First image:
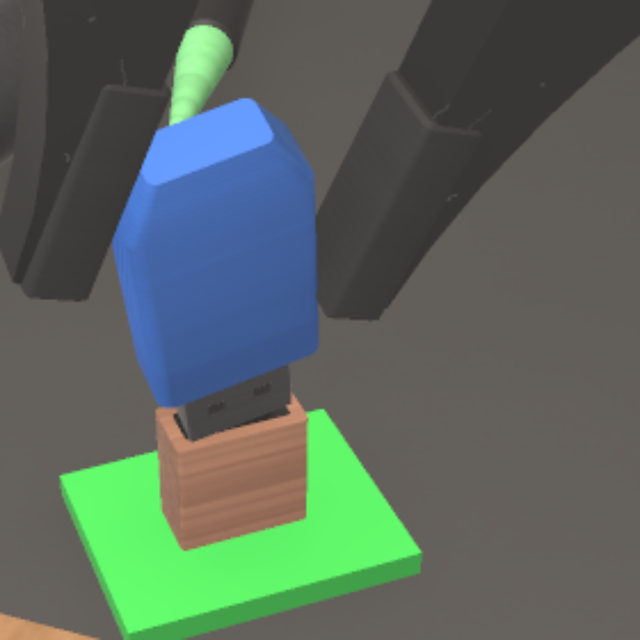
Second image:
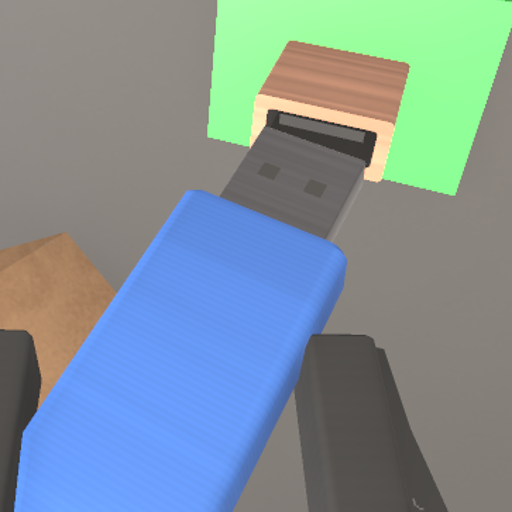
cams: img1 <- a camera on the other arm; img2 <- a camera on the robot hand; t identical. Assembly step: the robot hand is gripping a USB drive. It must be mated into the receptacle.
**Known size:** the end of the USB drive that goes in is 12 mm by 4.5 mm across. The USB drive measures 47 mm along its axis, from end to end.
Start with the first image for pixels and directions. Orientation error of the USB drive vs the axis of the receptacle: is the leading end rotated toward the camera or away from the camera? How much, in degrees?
21° away
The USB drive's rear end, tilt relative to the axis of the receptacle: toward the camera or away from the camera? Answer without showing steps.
toward
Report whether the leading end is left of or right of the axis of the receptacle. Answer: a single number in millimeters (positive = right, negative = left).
0.4
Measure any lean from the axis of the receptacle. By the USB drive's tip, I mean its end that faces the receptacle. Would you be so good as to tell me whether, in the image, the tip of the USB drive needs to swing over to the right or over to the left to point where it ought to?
It needs to swing 3° over to the left.
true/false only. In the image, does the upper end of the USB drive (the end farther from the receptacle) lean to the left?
true
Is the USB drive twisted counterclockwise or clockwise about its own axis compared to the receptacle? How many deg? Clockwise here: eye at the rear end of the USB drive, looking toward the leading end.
1° counterclockwise
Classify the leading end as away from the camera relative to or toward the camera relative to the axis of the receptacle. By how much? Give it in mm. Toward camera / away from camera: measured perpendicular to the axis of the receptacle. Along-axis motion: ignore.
1.0 mm toward
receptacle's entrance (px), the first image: (231, 414)
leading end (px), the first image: (234, 407)
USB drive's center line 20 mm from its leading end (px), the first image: (222, 310)
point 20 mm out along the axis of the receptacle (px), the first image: (227, 266)
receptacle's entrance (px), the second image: (318, 138)
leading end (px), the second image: (313, 154)
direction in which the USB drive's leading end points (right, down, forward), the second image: [0.50, -0.72, 0.48]
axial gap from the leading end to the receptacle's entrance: 1.8 mm
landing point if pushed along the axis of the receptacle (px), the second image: (316, 146)
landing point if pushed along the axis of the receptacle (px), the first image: (234, 420)
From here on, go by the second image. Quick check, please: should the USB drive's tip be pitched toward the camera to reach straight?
No
